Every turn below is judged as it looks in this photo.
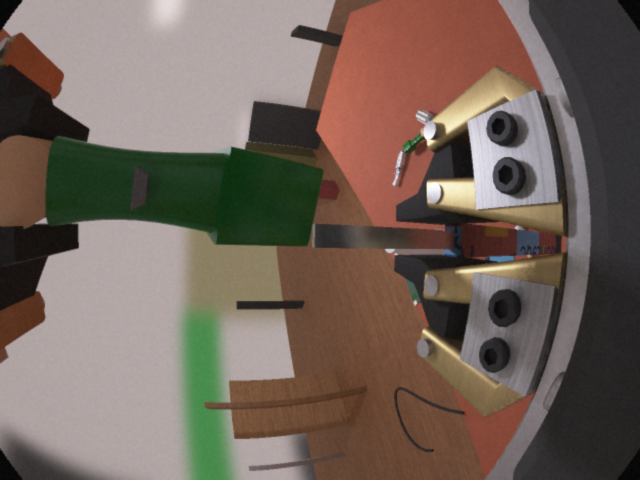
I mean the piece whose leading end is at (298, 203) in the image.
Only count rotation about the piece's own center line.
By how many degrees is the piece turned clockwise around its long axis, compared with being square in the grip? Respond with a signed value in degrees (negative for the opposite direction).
12.2

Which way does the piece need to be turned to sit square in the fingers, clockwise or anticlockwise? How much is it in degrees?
12.2° anticlockwise
